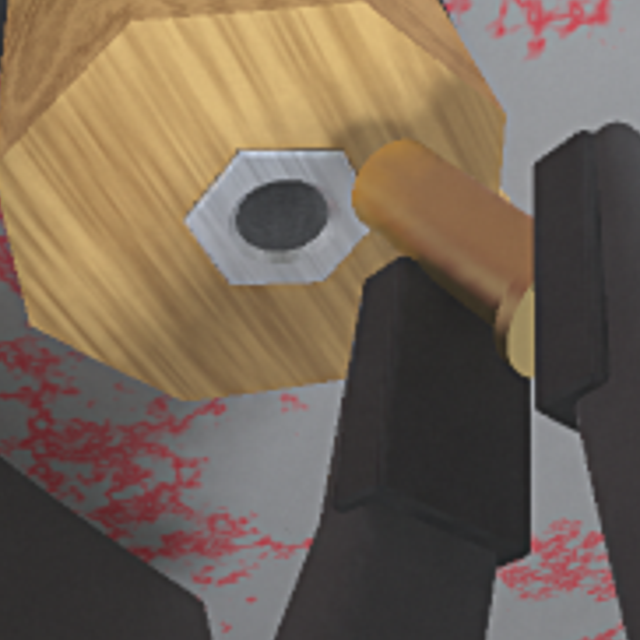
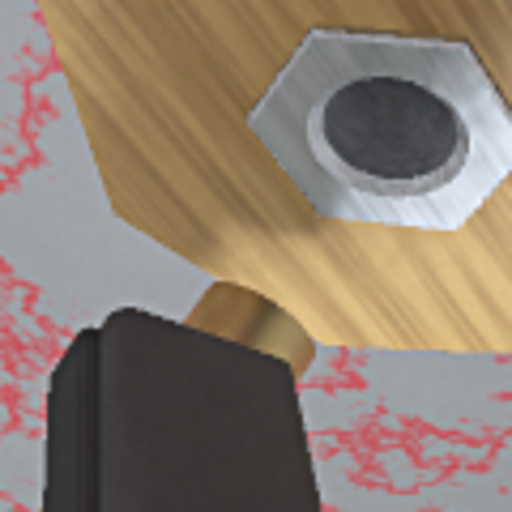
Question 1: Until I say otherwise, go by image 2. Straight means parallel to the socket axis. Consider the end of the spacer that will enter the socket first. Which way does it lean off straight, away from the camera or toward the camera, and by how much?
Toward the camera, 13.0°
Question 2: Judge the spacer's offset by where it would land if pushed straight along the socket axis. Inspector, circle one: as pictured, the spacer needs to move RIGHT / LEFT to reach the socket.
Right
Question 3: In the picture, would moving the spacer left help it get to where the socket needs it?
No
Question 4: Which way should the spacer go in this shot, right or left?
It should go right.
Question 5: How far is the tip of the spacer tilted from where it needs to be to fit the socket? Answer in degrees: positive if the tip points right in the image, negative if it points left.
+17.1°
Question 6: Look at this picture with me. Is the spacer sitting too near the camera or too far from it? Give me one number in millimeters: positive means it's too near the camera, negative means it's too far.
-16.2 mm
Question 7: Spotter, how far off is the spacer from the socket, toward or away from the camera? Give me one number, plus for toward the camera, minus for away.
-16.2 mm
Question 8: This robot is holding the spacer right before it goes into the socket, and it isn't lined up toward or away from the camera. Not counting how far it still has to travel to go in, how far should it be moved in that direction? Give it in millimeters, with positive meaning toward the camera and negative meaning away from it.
+16.2 mm
